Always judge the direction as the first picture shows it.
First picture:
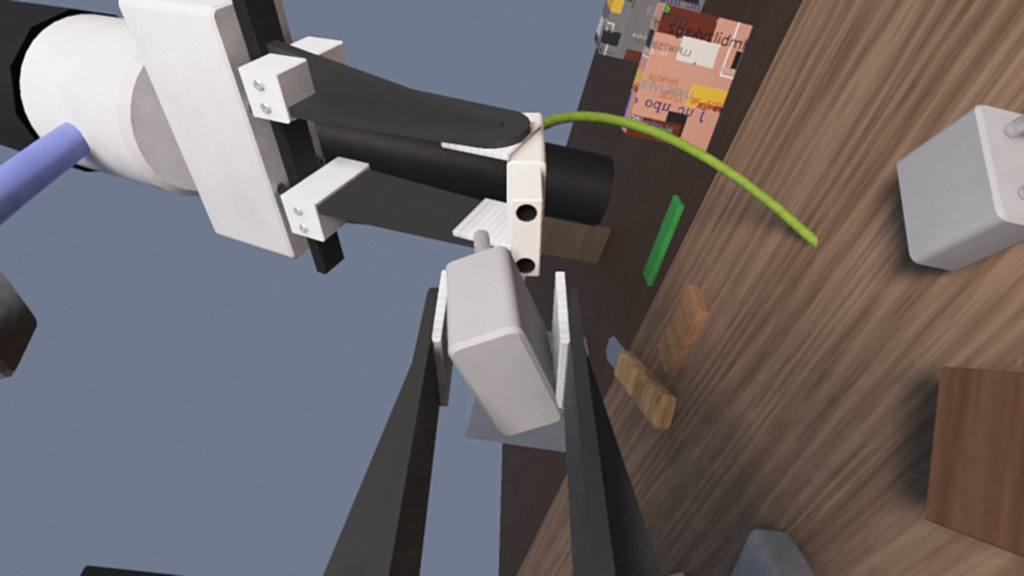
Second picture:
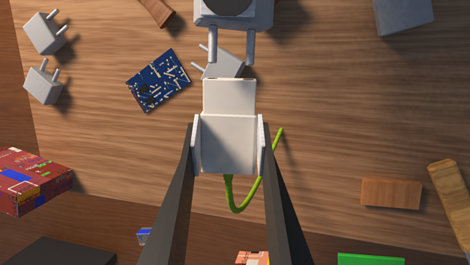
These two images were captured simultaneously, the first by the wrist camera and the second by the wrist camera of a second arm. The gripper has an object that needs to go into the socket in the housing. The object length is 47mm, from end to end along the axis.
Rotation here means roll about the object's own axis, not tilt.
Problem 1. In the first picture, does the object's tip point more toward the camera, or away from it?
away
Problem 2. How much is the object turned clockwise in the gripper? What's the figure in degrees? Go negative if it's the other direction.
-20
